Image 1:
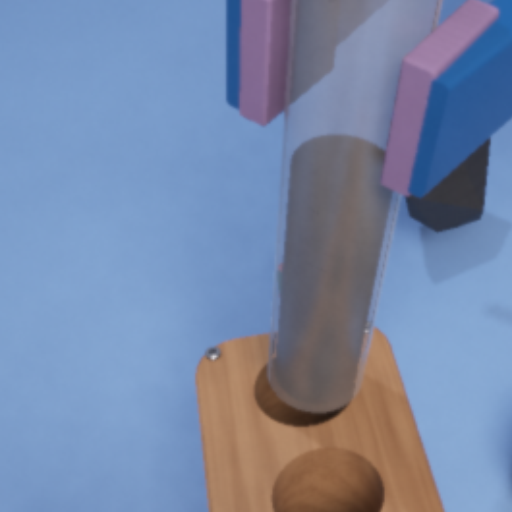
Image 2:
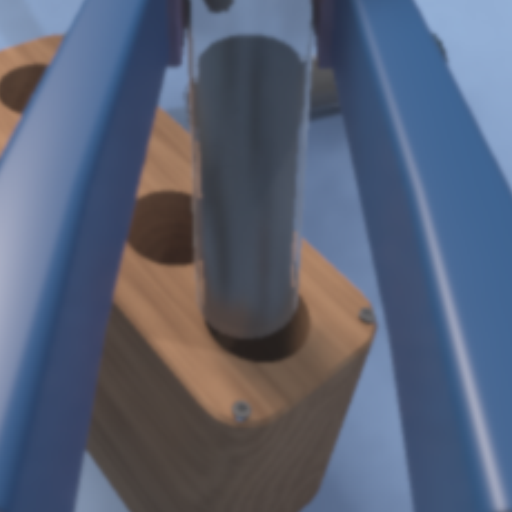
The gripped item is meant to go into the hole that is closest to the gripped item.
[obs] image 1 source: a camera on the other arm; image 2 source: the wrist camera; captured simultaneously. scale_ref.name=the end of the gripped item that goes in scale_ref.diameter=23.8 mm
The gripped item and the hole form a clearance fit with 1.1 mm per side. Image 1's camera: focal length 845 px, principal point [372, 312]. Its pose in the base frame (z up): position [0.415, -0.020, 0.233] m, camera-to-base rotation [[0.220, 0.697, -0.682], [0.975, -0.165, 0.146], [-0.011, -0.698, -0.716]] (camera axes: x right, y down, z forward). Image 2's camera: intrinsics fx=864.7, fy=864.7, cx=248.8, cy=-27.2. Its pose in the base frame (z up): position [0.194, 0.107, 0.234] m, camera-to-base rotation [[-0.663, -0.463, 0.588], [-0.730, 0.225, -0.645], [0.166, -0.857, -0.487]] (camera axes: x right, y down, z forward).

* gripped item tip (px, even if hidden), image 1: [315, 374]
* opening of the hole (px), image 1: [304, 386]
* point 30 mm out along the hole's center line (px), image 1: [295, 303]
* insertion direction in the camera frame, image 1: [0.01, 0.70, 0.72]
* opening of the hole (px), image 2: [257, 314]
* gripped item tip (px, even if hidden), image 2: [247, 296]
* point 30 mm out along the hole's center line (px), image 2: [280, 223]
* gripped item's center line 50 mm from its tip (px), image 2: [249, 131]
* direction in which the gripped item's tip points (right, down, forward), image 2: [-0.01, 0.86, 0.50]
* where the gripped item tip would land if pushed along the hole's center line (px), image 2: [242, 314]
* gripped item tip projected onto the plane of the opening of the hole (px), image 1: [316, 390]

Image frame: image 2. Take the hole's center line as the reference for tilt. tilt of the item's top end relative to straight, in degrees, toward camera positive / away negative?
+3°

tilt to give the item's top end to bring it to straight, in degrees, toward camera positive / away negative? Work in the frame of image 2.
-3°

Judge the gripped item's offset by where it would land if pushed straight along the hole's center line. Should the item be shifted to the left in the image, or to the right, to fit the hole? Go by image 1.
It should be shifted to the left.

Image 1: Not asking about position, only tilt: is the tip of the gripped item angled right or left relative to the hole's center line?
left

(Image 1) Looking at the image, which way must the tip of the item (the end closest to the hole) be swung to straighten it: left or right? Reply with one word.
right
